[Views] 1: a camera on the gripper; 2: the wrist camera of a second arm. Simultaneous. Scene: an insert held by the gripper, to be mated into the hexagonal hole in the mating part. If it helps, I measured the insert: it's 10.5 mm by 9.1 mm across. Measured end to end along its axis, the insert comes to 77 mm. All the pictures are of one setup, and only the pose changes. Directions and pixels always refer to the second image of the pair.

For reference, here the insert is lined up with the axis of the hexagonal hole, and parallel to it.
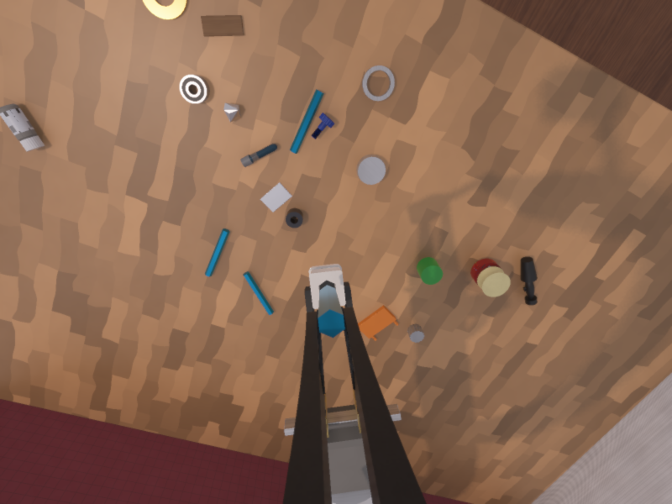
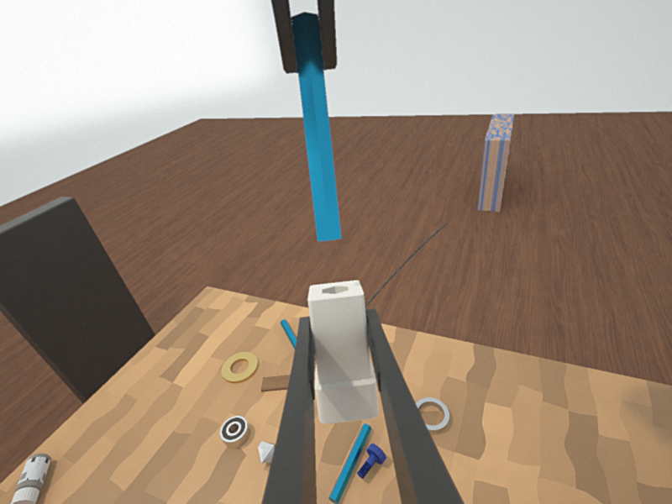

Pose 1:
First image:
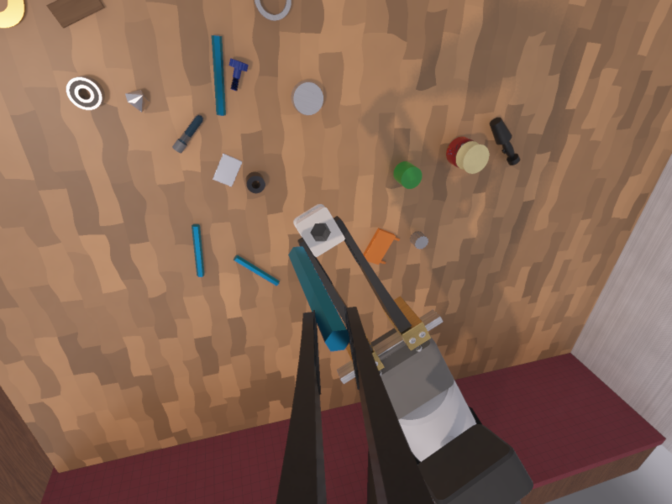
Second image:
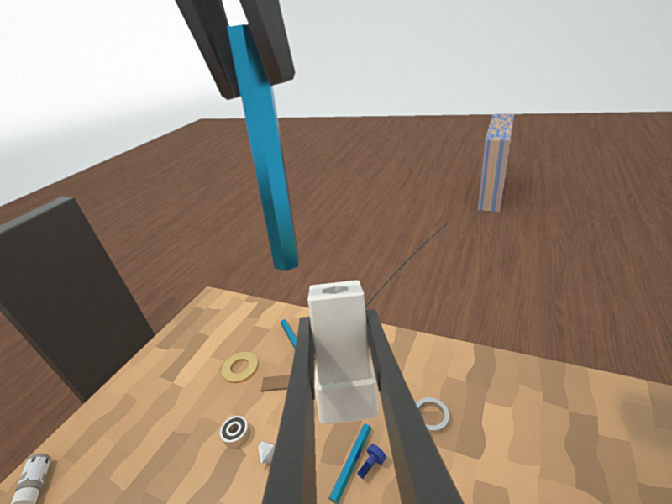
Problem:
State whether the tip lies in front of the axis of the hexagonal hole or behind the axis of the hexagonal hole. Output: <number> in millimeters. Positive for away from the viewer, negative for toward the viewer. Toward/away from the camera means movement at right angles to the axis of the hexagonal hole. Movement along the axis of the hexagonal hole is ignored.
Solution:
-1.2

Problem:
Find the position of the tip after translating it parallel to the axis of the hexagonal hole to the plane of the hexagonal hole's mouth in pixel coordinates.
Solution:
(291, 296)

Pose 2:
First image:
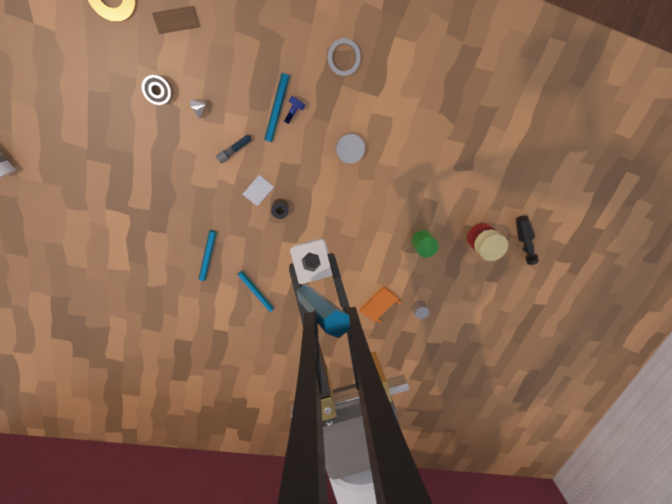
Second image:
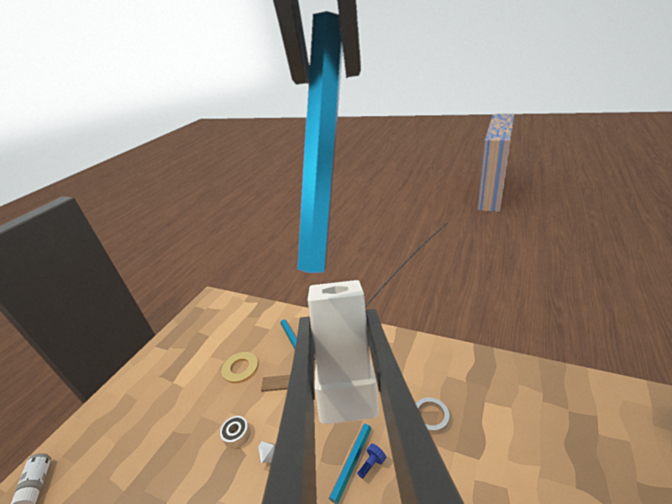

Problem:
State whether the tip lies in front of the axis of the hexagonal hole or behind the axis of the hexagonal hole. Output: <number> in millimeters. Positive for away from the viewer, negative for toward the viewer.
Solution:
-15.7

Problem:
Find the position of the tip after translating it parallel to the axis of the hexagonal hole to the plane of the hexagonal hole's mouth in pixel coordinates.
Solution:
(316, 303)
